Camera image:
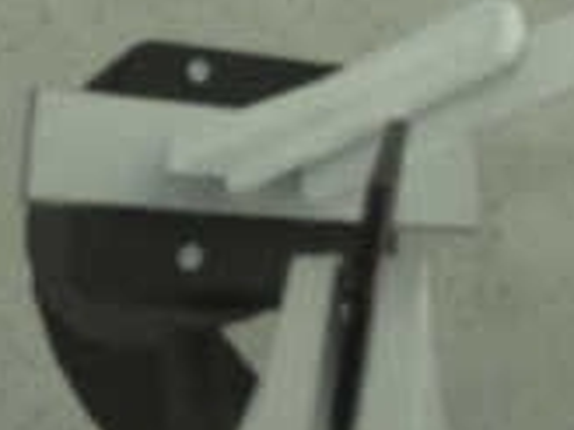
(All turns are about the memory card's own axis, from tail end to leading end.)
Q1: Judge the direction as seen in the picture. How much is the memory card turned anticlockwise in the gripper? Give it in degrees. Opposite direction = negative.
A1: -9

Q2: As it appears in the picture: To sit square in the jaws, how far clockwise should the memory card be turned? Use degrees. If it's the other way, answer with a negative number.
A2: -9
